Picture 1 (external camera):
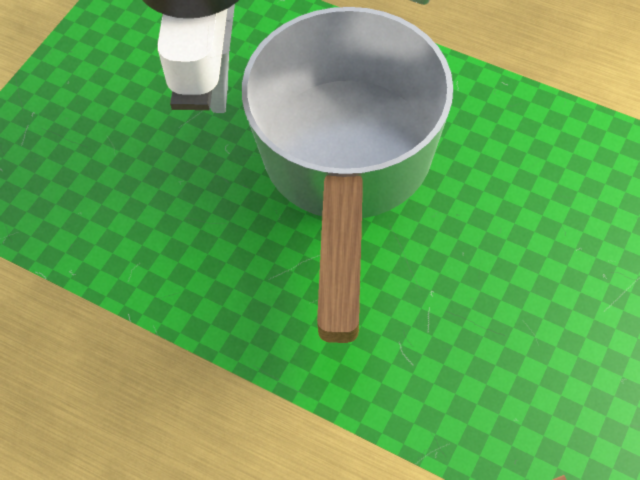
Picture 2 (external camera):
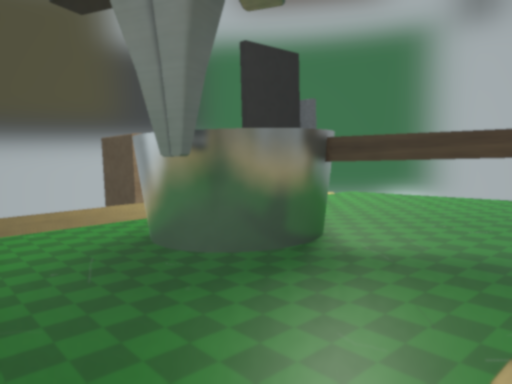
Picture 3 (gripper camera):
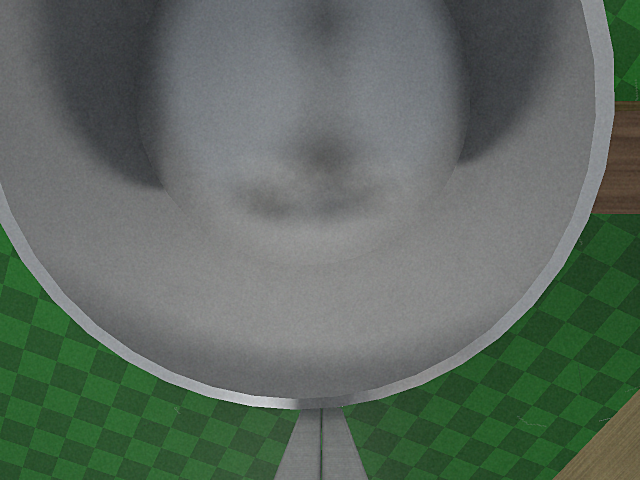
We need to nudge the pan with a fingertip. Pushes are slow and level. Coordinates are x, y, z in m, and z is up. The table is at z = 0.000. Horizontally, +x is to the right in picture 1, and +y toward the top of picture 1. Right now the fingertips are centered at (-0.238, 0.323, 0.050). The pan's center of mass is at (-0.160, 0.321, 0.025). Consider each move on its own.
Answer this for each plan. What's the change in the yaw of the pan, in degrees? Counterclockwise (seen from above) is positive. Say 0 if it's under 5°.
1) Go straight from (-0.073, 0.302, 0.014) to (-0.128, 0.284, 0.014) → -17
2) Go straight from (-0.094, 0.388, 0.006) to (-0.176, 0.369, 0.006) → 42
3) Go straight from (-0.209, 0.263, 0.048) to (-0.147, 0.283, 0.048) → 31
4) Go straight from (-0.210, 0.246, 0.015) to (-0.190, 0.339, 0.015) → -44
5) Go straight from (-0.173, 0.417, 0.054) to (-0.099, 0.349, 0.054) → -26
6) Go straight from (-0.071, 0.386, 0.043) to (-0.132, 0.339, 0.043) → 0
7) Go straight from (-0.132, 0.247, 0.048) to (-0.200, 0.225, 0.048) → -27
